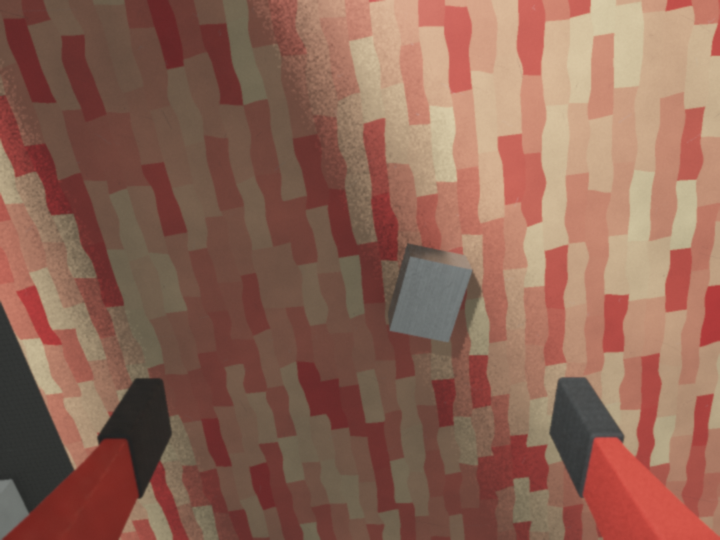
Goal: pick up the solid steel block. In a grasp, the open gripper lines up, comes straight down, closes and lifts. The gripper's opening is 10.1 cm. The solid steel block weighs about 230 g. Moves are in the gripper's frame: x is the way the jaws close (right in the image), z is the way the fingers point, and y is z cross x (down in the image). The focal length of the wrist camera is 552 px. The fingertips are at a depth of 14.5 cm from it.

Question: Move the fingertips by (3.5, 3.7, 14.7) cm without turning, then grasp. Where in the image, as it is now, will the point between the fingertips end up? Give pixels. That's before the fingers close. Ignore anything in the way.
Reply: (425, 292)

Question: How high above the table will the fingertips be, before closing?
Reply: 1.3 cm

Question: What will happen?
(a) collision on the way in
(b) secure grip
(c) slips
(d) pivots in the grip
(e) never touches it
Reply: b

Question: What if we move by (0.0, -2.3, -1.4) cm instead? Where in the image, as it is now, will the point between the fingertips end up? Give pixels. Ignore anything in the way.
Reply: (360, 362)

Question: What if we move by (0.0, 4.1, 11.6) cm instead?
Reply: (360, 329)

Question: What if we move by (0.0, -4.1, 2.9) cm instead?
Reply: (360, 222)

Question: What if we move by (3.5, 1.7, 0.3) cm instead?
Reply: (485, 448)
